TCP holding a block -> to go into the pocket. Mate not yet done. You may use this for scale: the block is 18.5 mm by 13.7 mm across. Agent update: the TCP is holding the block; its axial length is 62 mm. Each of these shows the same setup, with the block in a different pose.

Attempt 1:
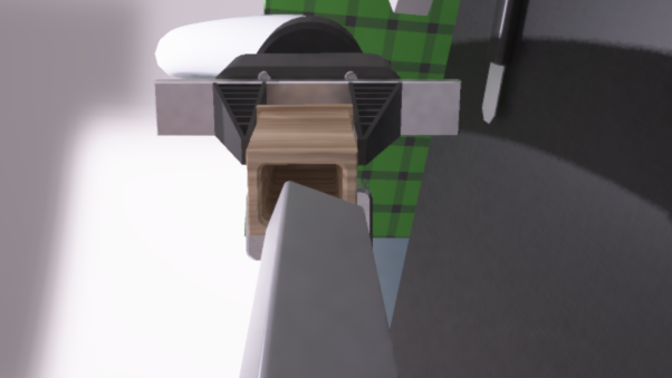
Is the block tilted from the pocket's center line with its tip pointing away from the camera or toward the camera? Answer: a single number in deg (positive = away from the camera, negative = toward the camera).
0

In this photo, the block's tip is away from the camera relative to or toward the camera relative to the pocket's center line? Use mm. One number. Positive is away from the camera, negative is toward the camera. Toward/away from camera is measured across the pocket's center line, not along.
0

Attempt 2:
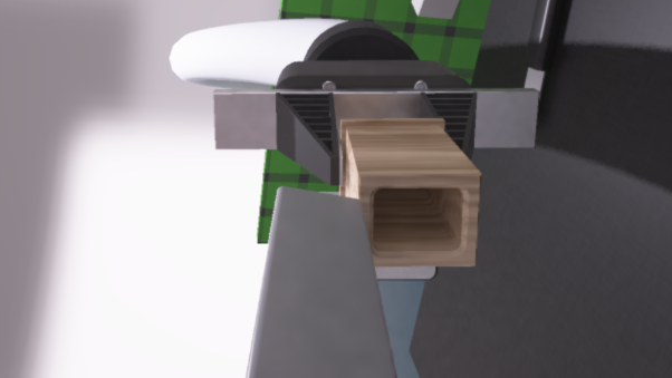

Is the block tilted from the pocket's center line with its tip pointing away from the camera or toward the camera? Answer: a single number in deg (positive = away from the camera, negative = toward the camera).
0

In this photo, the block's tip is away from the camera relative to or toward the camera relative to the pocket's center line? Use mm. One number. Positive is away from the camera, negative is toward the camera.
-6

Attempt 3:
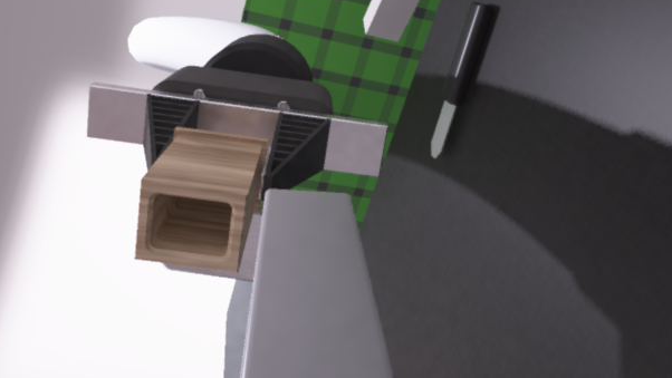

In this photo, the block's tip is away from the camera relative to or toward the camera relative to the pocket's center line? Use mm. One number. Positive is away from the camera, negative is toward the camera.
-18

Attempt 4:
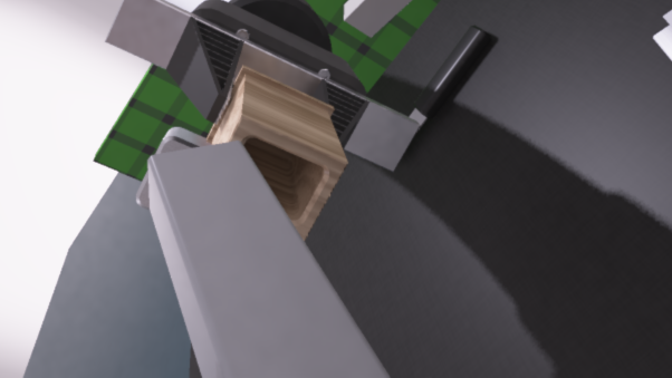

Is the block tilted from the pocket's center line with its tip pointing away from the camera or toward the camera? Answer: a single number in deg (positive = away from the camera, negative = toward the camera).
-11

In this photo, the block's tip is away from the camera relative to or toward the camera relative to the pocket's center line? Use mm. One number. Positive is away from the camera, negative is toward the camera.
-6

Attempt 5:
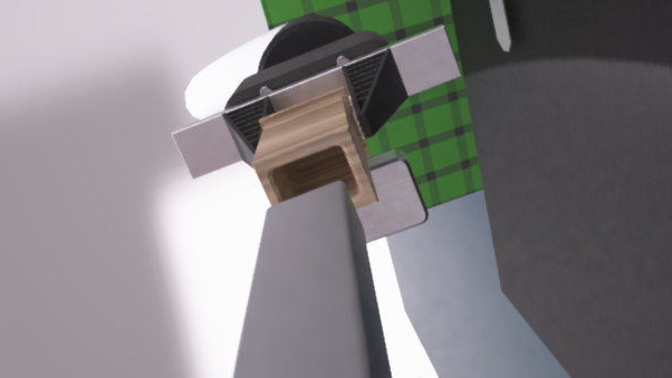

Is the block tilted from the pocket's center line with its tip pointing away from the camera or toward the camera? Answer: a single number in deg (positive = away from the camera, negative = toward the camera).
0

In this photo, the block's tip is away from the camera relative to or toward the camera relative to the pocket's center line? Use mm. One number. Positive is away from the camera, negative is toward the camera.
0

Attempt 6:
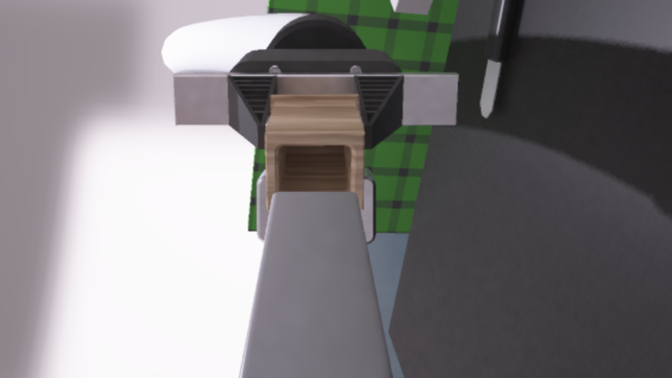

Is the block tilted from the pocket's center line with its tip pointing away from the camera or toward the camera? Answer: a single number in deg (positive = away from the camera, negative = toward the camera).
0

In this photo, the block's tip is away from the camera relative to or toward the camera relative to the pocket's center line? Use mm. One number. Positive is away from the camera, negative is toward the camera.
0

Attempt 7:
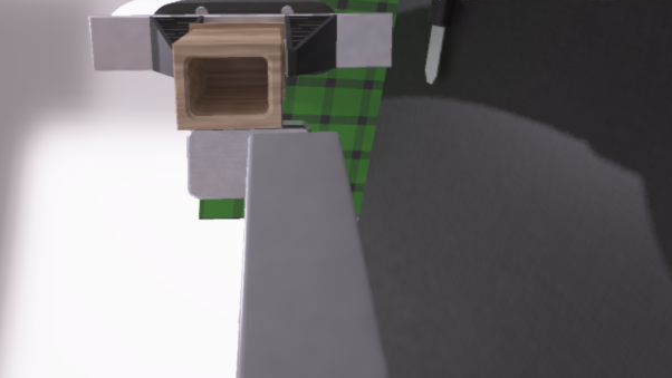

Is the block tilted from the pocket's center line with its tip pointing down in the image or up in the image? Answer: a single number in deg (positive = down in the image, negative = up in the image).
-18

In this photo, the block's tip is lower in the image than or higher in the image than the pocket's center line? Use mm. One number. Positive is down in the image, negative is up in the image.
10
